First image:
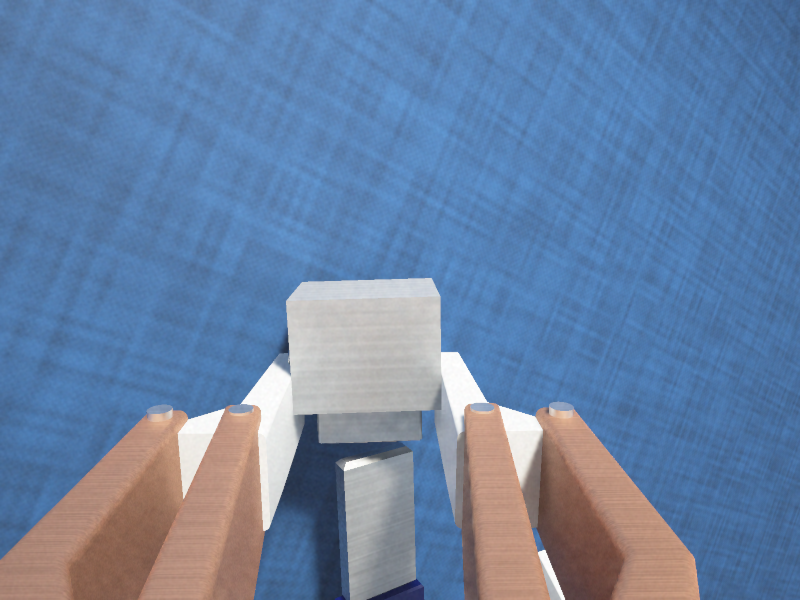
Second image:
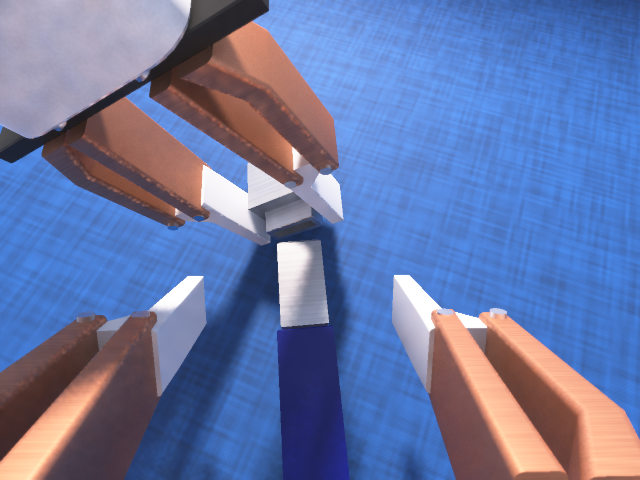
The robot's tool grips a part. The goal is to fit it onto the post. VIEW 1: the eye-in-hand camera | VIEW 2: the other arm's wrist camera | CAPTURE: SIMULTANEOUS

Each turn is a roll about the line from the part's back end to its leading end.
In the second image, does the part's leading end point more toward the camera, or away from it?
toward
